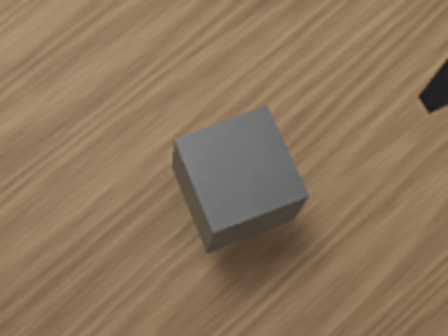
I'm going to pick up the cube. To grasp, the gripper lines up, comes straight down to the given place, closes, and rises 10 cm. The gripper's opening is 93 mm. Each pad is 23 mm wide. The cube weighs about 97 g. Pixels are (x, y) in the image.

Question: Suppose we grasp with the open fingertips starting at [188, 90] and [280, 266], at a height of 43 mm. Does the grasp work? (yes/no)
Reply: yes
